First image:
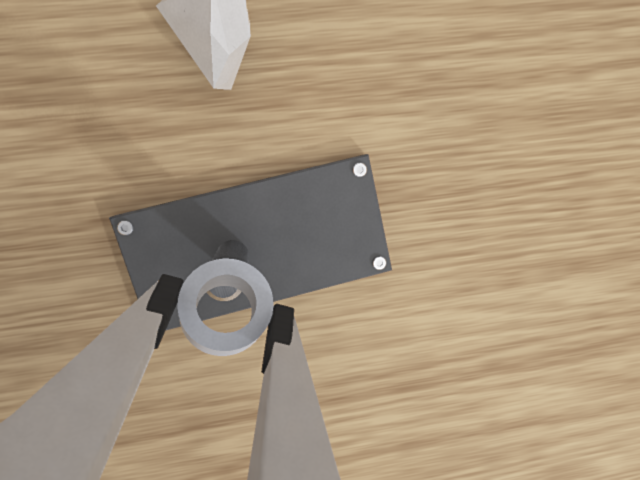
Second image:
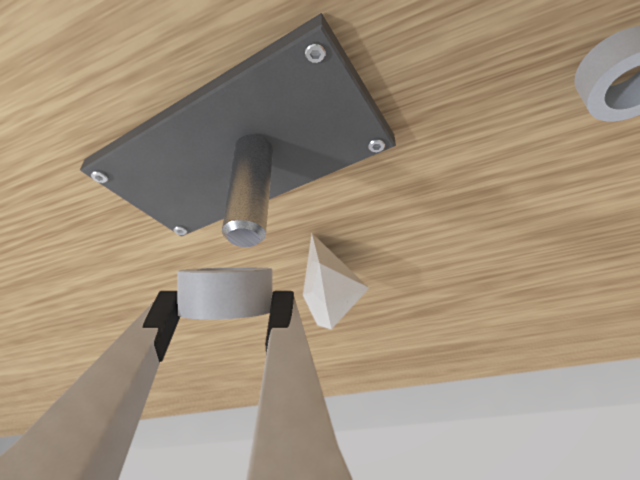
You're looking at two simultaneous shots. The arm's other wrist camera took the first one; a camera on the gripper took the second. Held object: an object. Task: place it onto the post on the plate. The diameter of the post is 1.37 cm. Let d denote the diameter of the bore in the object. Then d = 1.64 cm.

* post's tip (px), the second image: x=243, y=238
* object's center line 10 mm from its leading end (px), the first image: x=226, y=304
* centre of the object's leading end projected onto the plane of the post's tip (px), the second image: x=231, y=230
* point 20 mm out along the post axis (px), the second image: x=236, y=296
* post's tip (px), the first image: x=223, y=283
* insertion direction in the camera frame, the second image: [-0.01, -0.82, 0.57]
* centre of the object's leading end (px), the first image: x=224, y=311
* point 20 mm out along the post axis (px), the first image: x=216, y=303

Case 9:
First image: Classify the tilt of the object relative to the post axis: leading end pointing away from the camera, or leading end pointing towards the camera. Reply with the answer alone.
away
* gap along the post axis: 13.6 mm
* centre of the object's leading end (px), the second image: x=226, y=269
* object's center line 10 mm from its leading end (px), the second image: x=226, y=304

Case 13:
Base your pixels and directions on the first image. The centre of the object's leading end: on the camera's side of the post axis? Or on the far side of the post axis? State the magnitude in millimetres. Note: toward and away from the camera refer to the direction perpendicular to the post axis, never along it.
far side, 4.2 mm
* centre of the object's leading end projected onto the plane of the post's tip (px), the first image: x=228, y=297

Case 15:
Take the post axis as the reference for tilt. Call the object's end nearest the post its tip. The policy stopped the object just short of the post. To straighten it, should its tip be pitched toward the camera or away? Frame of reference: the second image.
Its tip should be pitched away from the camera.

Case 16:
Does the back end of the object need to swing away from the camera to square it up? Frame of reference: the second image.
No
